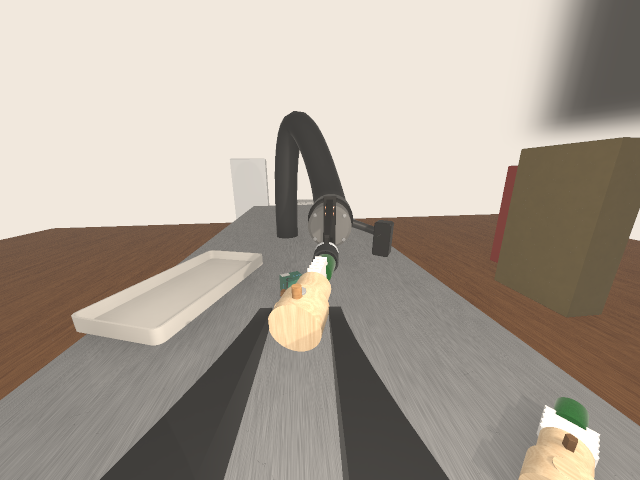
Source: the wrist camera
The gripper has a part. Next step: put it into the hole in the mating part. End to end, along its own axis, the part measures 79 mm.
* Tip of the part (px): (325, 262)
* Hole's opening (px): (325, 262)
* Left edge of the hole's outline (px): (314, 261)
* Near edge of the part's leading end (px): (326, 254)
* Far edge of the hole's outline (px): (324, 272)
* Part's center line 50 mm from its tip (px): (309, 296)
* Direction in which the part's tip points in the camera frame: [0.23, -0.35, 0.91]
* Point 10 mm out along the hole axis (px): (324, 267)
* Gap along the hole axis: 8 mm
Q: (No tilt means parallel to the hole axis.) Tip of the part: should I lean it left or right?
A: Left.
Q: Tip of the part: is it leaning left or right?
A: Right.
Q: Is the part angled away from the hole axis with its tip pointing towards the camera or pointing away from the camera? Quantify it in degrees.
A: Towards, 5°
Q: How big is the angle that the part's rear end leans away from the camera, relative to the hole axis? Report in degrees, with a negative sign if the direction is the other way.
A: +5
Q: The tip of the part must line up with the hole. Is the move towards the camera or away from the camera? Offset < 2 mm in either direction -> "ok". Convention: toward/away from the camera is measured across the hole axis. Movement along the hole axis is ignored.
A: Away
